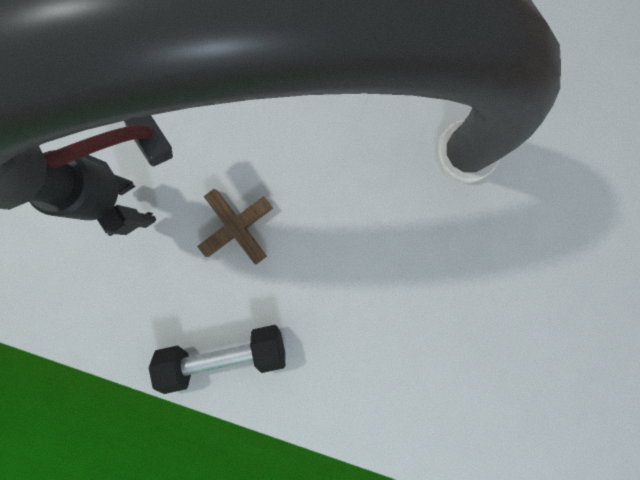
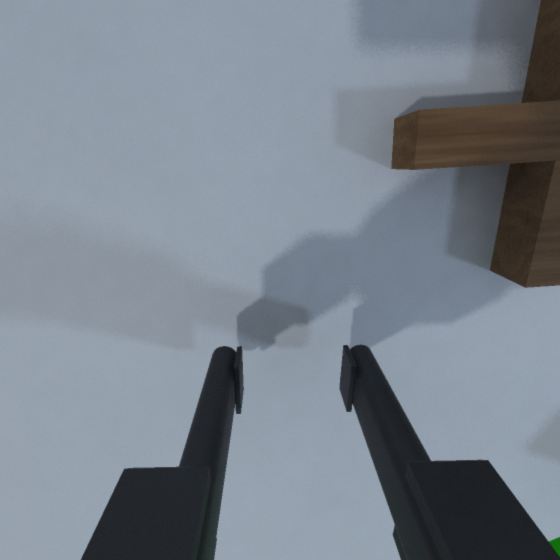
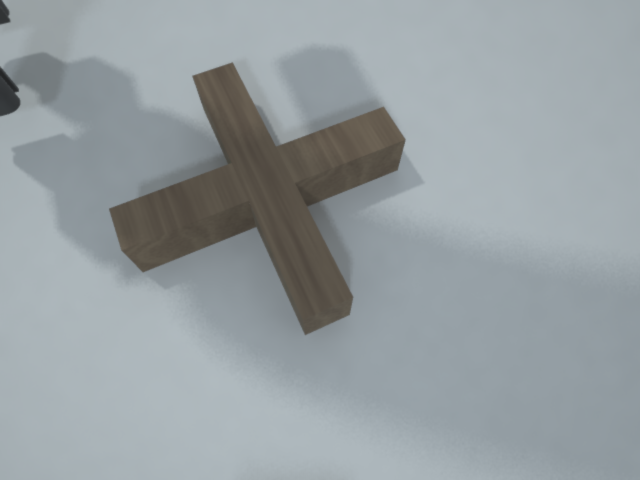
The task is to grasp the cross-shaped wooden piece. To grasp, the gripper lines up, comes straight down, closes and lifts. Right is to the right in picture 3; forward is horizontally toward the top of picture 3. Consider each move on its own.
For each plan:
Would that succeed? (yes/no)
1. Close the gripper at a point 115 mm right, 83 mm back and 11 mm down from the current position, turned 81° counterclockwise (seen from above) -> no
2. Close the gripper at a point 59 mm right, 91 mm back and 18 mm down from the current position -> no
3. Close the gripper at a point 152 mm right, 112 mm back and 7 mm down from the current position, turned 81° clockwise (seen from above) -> yes
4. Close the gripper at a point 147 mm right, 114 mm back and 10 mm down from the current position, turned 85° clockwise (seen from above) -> yes
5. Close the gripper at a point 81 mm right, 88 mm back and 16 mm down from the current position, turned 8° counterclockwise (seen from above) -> yes
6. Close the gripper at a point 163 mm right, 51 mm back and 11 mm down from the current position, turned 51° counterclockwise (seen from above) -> no
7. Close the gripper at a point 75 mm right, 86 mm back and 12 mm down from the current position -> yes
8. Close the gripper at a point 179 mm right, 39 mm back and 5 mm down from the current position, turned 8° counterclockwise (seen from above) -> yes
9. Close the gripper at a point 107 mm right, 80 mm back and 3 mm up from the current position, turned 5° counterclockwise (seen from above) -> no
